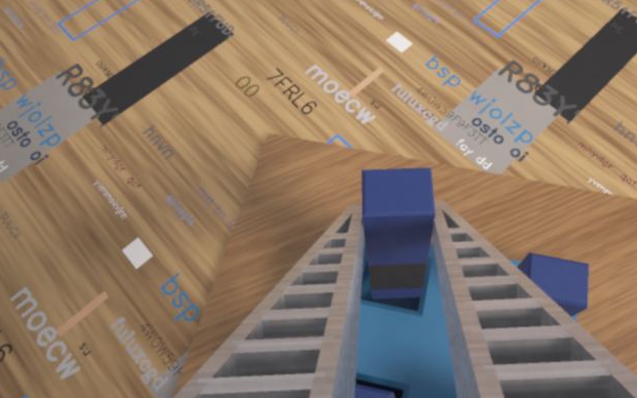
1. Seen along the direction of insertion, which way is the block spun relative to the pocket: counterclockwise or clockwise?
It's spun counterclockwise.

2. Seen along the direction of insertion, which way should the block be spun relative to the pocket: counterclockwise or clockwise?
It should be spun clockwise.

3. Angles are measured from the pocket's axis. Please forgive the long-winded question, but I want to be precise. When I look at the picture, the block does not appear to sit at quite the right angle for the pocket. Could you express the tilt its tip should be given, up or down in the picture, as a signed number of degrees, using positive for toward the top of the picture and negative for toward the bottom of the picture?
+5°

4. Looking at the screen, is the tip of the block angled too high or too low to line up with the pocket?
Too low

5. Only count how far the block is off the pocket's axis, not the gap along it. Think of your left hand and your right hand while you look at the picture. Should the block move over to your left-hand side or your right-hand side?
It should move over to the left-hand side.

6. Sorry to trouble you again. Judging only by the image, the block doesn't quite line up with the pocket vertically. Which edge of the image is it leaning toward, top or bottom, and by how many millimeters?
Bottom, 1.6 mm
